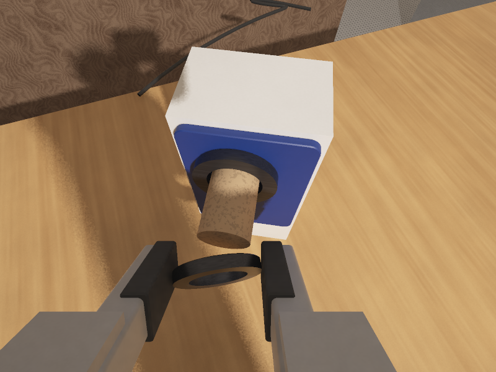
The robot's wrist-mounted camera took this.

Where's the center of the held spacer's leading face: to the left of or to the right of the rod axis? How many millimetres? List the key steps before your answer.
Leading end at (217, 266), rod at (223, 240)
Gap along the axis ≈ 6.7 mm
Pushed straight on, it lands at (220, 250)
Its miss has a component of 1.2 px left
Scale that way ≈ 2.5 px/mm
Offset = 1.2 / 2.5 = 0.5 mm
Answer: 0.5 mm left

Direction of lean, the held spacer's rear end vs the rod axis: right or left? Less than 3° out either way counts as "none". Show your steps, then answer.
Leading end at (217, 266)
10 mm back along its center line: (220, 291)
If it were straight, that would be at (212, 291)
The difference has a component of 7.9 px right
At about 2.53 px/mm, that's 7.9 / 2.53 = 3.1 mm
Its rear end leans asin(3.1 / 10) = 18° that way, so its leading end points left
Answer: right

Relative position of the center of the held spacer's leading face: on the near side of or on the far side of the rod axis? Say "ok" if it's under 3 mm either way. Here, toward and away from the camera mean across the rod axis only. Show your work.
Leading end at (217, 266), rod at (223, 240)
Gap along the axis ≈ 6.7 mm
Pushed straight on, it lands at (220, 250)
Its miss has a component of 9.8 px to the far side
Scale that way ≈ 0.67 px/mm
Offset = 9.8 / 0.67 = 14.6 mm
Answer: far side

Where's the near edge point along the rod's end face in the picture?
(225, 232)

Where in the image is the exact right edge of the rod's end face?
(250, 245)

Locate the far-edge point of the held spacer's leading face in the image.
(216, 274)

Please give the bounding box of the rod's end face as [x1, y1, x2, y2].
[196, 230, 250, 249]

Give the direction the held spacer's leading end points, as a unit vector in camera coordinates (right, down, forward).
[-0.17, -0.87, 0.46]
